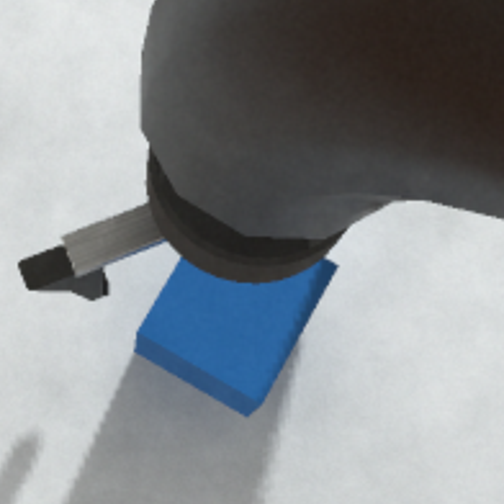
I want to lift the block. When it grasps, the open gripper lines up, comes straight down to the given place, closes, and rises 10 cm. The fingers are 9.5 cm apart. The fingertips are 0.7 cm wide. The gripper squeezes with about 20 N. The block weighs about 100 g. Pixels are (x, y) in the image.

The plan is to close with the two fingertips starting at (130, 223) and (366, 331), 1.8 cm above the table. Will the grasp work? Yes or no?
Yes
